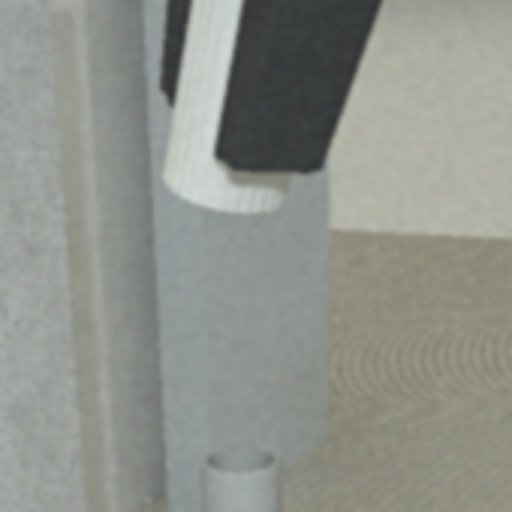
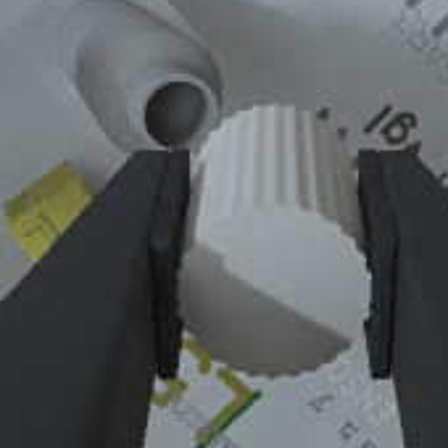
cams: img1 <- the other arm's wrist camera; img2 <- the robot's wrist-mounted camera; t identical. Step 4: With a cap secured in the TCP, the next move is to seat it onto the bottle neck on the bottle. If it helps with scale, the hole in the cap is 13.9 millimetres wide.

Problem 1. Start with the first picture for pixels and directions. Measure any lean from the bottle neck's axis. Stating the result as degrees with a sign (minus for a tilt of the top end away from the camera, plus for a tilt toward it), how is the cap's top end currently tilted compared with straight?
+12°
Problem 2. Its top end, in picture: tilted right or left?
right
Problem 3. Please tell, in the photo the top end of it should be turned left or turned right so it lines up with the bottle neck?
left
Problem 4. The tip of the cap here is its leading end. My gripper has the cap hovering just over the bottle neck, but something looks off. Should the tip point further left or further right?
Further right.
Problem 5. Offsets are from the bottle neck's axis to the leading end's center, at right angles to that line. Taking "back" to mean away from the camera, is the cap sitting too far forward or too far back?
too far back
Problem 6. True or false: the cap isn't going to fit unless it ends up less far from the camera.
True
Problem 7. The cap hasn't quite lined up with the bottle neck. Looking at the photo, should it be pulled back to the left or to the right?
It should be pulled back to the right.
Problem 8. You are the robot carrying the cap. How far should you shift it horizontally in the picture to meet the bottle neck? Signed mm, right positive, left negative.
+1.1 mm
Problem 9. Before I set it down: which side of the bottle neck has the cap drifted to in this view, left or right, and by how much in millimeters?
Left, 1.1 millimeters
